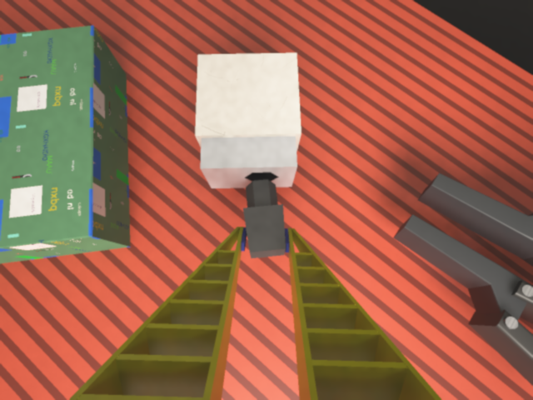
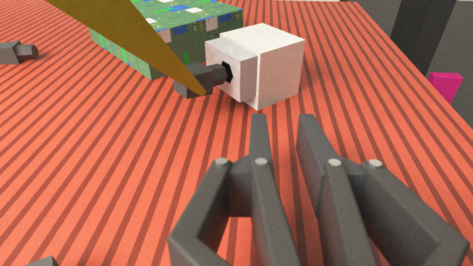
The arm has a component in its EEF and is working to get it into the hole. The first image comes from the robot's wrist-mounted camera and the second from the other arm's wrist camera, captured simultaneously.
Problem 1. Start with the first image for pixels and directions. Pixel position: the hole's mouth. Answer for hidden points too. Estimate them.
(261, 177)

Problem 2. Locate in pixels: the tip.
(260, 185)

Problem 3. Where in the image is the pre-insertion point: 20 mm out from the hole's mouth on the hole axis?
(262, 215)

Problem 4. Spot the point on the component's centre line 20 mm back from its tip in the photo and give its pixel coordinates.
(264, 222)

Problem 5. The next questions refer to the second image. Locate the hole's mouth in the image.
(226, 72)

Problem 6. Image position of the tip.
(221, 73)

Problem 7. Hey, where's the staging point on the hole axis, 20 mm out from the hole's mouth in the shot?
(203, 79)

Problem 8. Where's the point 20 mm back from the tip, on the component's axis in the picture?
(198, 79)

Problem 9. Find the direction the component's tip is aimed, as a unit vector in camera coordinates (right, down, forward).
[0.75, -0.31, 0.58]

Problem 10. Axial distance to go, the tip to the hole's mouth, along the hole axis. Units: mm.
4 mm

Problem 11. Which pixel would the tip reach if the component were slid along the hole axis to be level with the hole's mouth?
(225, 72)

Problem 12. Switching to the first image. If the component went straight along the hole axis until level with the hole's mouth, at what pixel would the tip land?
(260, 177)

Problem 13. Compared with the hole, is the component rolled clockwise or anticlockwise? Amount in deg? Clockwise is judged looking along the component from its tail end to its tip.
0 degrees

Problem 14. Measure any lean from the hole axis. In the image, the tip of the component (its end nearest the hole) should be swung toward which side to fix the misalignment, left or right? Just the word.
right

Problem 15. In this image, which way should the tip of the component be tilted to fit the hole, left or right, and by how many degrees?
Right, 4 degrees

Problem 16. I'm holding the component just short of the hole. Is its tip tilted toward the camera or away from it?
Away from the camera.
